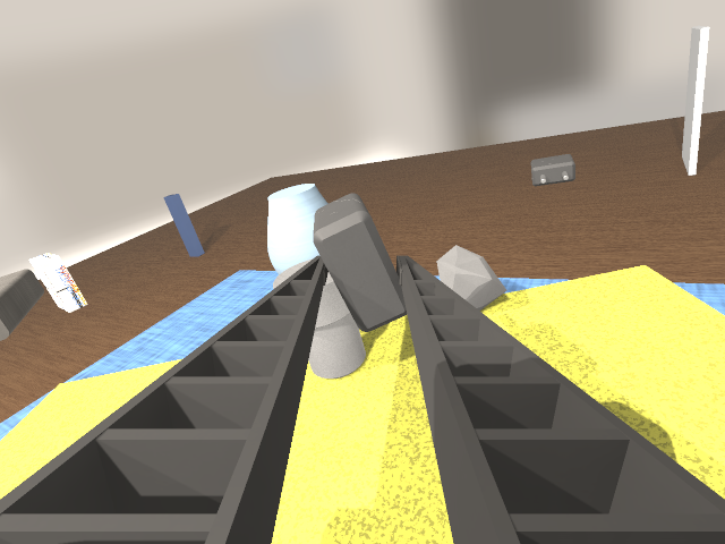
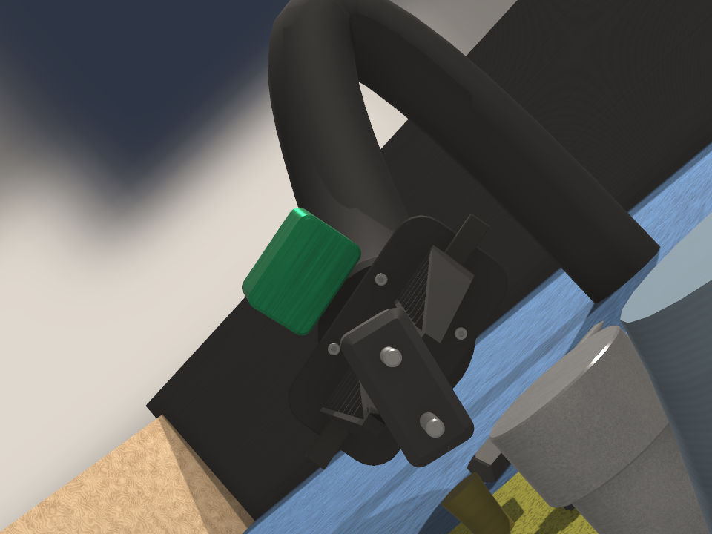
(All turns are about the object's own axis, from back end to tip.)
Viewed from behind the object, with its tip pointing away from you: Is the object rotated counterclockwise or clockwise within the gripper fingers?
Counterclockwise
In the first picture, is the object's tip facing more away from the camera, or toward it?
Away
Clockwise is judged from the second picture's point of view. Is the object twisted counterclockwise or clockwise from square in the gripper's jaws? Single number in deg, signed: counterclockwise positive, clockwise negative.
-25
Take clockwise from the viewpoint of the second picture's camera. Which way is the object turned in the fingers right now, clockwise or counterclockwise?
Clockwise
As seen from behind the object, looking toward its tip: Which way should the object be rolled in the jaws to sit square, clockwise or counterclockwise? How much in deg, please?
Clockwise, 25 degrees
